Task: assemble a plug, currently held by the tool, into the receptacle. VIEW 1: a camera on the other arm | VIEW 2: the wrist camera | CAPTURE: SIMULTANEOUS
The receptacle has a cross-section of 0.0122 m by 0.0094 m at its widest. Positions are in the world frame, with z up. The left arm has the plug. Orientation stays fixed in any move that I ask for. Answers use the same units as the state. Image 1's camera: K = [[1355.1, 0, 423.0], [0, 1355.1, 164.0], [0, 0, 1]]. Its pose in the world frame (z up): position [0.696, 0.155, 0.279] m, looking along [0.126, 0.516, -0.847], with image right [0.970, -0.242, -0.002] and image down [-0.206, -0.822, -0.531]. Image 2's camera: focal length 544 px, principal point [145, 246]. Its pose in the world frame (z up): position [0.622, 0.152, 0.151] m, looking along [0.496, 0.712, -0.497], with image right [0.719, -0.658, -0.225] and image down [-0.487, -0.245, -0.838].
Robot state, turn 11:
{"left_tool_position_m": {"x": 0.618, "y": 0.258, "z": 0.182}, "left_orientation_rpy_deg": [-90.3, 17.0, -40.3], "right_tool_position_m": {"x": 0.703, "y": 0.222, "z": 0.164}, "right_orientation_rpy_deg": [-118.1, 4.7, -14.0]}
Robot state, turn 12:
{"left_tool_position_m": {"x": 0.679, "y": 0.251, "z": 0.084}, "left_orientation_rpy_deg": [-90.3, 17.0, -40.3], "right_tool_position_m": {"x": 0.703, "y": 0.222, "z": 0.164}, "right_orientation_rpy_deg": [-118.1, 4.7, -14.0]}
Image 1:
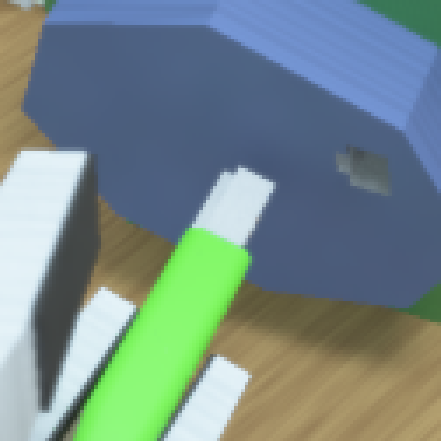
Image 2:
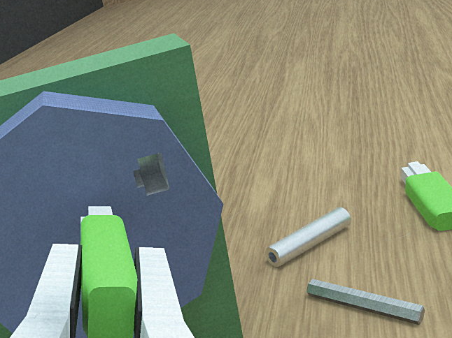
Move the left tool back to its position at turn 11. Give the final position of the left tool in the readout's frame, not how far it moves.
{"x": 0.618, "y": 0.258, "z": 0.182}
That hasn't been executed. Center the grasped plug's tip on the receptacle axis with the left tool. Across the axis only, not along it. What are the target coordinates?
{"x": 0.695, "y": 0.240, "z": 0.092}
